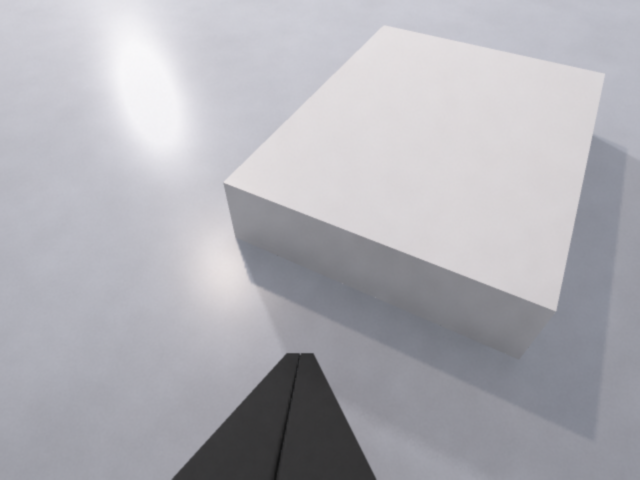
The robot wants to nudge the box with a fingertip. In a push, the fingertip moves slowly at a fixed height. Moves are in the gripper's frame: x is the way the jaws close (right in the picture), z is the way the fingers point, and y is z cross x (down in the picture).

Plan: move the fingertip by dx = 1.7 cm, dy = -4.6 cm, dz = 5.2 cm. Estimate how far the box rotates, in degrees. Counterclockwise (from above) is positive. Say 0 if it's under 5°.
-8
